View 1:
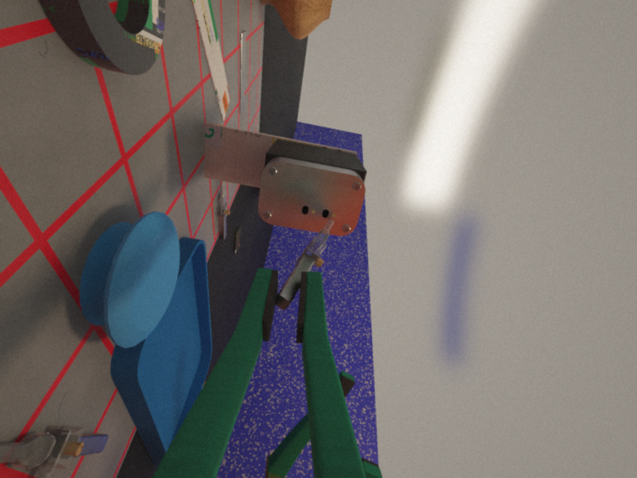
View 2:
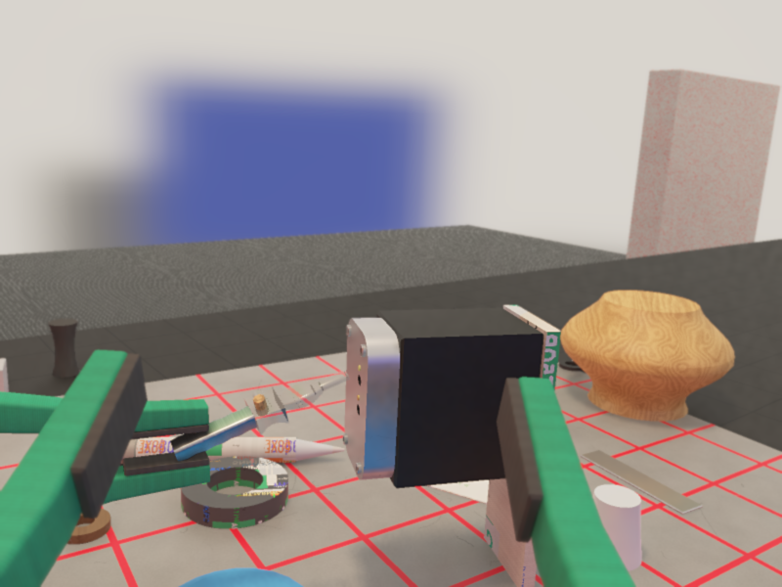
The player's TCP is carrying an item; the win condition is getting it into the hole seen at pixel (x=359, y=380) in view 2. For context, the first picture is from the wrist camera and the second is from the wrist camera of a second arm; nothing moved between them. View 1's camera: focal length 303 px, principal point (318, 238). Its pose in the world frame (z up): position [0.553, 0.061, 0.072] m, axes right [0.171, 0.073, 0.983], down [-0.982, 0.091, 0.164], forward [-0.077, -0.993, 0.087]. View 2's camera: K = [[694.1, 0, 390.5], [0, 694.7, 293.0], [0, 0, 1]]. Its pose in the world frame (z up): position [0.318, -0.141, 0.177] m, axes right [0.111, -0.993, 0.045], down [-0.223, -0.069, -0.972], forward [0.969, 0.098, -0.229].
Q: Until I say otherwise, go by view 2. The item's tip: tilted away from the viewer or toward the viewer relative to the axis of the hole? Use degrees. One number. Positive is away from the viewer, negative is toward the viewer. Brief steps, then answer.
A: If it were straight, the item would be seen about 79° from end-on
It's seen about 75° from end-on
Its tail end leans 79 - 75 = 4° toward the viewer, so its tip points away from the viewer
Answer: 4
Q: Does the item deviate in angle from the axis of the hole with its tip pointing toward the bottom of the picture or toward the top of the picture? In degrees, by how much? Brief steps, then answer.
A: Tip at (346, 374)
50 mm back along its center line: (212, 434)
If it were straight, that would be at (201, 381)
The difference has a component of 53.2 px toward the bottom of the picture
At about 3.02 px/mm, that's 53.2 / 3.02 = 17.6 mm
Its tail end leans asin(17.6 / 50) = 21° that way, so its tip points toward the top of the picture
Answer: Up, 21 degrees
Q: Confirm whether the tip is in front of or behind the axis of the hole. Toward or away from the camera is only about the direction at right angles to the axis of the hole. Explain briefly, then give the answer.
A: View 2: tip at (346, 374), hole at (359, 380)
View 1: tip at (330, 222), hole at (325, 213)
Let g be the gap along the axis, d the offset away from view 2's camera, and s the offset downward in view 2
s ≈ -2.2 mm
In view 2 it looks 4.5 mm out along the axis: 0.98 g + 0.21 d = 4.5
In view 1 it looks 5.0 mm out along the axis: 0.36 g - 0.93 d + 0.09 s = 5.0
Solving: g = 5.3 mm, d = -3.5 mm
Answer: In front
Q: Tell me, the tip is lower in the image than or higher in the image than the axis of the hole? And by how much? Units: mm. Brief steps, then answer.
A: Tip at (346, 374), hole at (359, 380)
Gap along the axis ≈ 5.3 mm
Pushed straight in, it lands at (361, 373)
Its miss has a component of 6.2 px toward the top of the picture
Scale that way ≈ 2.79 px/mm
Offset = 6.2 / 2.79 = 2.2 mm
Answer: Higher, 2.2 mm
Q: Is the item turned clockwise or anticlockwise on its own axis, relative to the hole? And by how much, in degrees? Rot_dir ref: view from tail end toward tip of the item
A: Hard to tell from this view: somewhere between 36 degrees clockwise and 4 degrees clockwise. A closer look or another angle would help.
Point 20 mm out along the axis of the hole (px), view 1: (326, 228)
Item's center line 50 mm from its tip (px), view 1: (295, 280)
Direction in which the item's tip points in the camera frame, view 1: [0.33, -0.53, 0.78]
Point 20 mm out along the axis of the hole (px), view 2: (304, 382)
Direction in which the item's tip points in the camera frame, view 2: [0.87, -0.36, 0.35]
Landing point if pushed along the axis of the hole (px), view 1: (330, 218)
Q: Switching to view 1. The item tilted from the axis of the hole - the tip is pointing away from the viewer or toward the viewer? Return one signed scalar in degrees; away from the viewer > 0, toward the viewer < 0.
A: -6
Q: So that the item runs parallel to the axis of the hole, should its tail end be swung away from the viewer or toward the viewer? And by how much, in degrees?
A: Toward, 6 degrees
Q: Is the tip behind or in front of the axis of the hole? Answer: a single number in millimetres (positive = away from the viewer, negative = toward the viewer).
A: 3.4
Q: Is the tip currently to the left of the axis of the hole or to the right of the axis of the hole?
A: Right
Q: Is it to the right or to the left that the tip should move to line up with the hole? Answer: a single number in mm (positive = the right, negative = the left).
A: -2.5
